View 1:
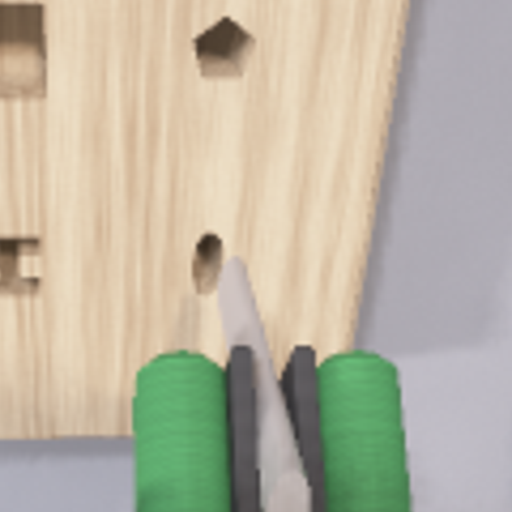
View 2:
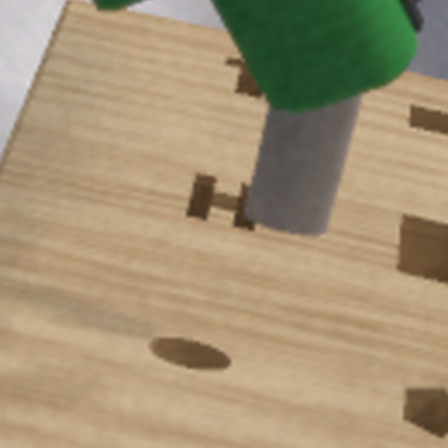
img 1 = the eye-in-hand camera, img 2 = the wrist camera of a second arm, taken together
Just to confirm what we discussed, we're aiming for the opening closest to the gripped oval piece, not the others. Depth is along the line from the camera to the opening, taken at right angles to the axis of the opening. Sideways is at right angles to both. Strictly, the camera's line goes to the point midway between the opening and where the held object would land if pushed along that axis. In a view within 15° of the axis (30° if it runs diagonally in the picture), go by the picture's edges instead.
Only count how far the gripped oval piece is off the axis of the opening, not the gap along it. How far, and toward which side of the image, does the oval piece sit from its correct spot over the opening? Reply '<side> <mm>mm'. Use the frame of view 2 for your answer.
right 6.6mm

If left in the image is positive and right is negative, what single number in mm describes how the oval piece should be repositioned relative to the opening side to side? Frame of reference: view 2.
+6.6 mm
